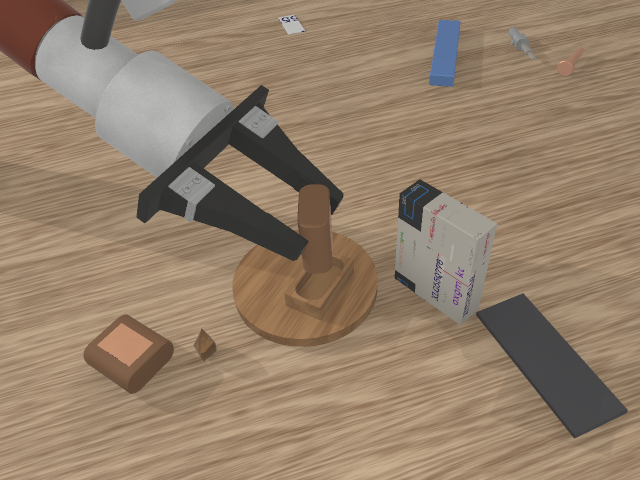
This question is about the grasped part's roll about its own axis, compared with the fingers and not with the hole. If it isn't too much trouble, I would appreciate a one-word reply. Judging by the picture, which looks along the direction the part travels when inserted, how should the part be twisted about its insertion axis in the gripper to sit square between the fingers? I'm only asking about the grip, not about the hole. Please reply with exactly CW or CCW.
CW
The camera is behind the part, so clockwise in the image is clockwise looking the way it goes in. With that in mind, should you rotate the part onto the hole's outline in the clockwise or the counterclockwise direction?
Rotate it in the clockwise direction.
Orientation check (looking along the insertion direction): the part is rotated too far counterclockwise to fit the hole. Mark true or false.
True
